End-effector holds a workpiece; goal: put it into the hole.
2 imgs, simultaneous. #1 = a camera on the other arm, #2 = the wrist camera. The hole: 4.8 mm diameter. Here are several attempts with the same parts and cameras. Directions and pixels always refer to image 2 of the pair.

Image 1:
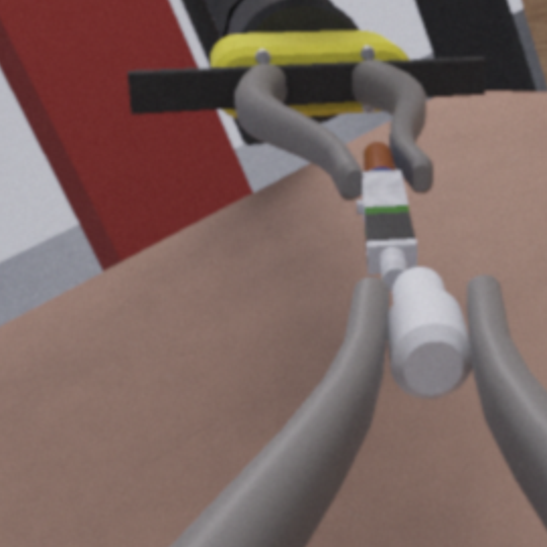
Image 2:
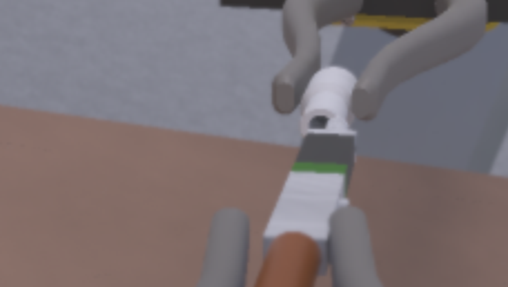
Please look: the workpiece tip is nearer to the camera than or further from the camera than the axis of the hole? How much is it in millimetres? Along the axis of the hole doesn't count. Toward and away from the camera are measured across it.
2 mm nearer
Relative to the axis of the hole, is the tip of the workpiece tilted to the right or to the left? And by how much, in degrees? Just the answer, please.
0 degrees
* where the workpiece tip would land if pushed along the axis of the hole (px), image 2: [339, 123]

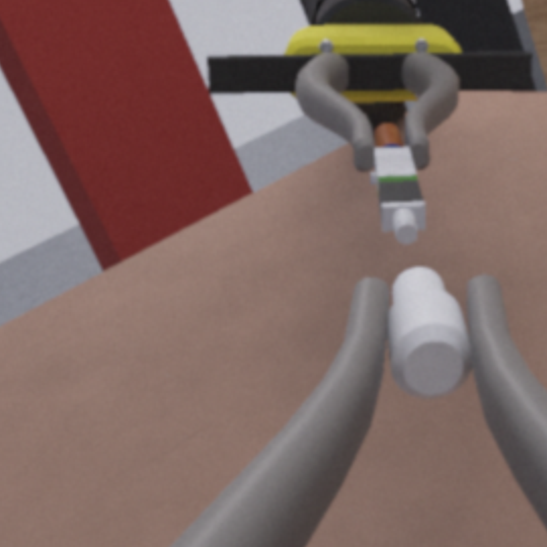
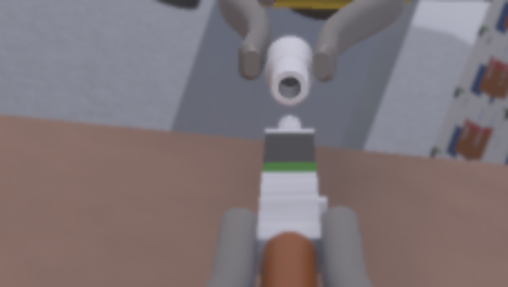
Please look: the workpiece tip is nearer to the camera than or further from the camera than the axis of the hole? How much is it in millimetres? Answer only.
0 mm
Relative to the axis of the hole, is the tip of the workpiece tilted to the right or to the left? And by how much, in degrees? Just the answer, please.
0 degrees
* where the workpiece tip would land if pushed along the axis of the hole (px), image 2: [289, 87]
